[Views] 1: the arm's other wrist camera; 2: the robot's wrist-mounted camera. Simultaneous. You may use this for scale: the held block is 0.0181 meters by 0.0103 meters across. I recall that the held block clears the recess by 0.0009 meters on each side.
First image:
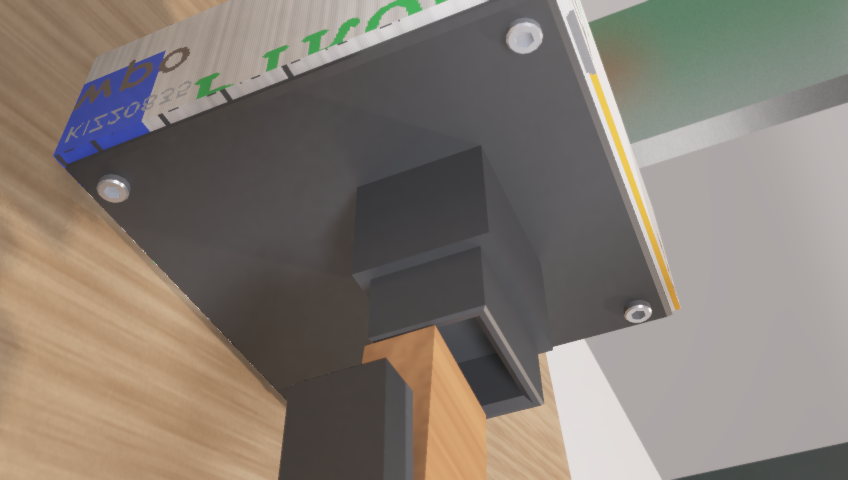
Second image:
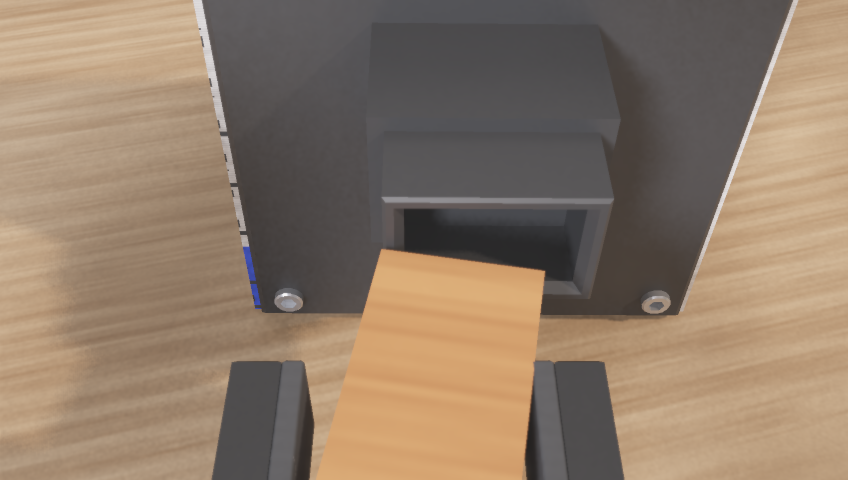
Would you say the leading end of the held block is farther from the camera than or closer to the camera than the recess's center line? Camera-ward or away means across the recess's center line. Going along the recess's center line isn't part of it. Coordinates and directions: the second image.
farther

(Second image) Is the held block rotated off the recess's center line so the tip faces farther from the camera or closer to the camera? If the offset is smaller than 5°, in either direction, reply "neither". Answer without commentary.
neither

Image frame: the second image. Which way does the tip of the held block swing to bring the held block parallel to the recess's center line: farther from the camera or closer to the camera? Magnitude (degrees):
closer, 1°

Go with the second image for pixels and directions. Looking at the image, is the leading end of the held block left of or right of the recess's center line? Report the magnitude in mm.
left, 3.7 mm

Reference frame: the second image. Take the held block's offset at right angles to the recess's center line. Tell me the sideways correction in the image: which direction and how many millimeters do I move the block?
Right, 3.7 mm

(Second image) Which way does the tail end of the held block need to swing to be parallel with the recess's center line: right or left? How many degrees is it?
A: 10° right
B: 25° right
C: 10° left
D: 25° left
A

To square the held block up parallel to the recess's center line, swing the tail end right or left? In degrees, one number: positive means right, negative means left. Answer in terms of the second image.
+10
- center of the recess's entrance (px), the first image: (460, 375)
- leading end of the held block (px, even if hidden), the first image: (427, 378)
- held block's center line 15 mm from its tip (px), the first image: (421, 463)
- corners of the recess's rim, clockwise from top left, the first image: (391, 346), (474, 322), (524, 401), (447, 420)
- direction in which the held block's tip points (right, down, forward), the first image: [0.06, -0.58, 0.81]
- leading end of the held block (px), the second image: (461, 285)
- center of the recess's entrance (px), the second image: (492, 253)
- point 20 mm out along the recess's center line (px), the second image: (504, 407)
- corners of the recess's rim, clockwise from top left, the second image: (403, 215), (589, 216), (573, 288), (404, 287)
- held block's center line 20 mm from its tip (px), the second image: (432, 437)
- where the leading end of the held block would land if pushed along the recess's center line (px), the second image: (460, 274)
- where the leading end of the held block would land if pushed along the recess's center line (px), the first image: (426, 368)
